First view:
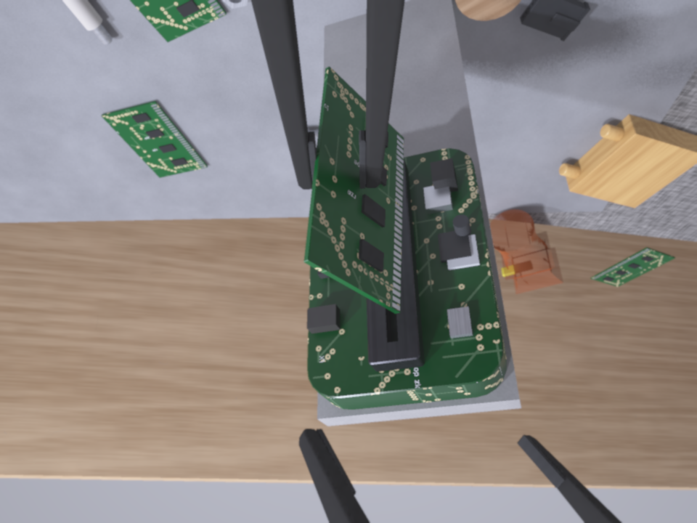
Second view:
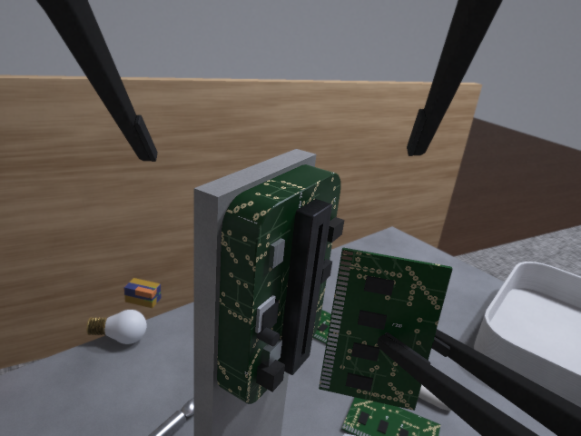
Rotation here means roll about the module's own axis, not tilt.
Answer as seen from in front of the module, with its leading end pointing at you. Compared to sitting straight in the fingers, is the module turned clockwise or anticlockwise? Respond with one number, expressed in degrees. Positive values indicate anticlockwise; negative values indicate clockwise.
+5

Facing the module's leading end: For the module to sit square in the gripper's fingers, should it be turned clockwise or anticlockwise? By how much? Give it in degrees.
Clockwise, 5 degrees

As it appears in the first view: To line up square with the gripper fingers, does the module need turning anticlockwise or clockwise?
Anticlockwise

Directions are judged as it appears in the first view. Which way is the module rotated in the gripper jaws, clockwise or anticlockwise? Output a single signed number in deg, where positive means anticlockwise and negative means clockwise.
-5
